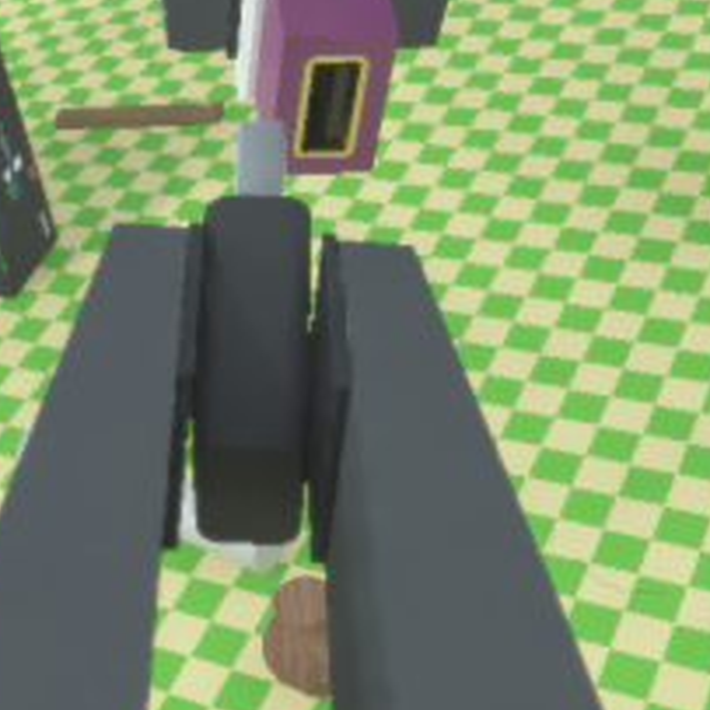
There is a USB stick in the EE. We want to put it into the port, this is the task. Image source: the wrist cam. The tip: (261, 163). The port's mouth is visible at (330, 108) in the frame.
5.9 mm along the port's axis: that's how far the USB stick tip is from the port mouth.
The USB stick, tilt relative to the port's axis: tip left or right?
right

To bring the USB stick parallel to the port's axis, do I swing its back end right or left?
right

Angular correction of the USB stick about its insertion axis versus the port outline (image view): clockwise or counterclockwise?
clockwise

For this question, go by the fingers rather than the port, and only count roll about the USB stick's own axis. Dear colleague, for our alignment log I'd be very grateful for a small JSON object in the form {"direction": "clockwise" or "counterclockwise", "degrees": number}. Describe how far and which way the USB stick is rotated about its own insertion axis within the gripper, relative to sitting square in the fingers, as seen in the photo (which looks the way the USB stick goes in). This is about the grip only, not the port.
{"direction": "counterclockwise", "degrees": 5}

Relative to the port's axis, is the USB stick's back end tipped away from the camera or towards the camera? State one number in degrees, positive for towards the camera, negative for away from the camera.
2

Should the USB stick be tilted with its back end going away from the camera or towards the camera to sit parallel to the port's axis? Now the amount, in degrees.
away, 2°

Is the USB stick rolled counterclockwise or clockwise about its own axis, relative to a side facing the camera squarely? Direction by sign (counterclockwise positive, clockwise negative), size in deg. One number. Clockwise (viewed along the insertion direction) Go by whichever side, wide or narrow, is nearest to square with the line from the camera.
2

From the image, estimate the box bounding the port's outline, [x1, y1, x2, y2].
[299, 61, 362, 152]

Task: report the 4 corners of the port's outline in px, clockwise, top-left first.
(313, 62), (362, 61), (346, 152), (299, 152)

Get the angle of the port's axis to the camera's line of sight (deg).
43°

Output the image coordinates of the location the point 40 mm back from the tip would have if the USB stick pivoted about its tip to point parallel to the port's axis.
(312, 495)

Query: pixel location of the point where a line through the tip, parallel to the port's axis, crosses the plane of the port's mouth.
(255, 122)
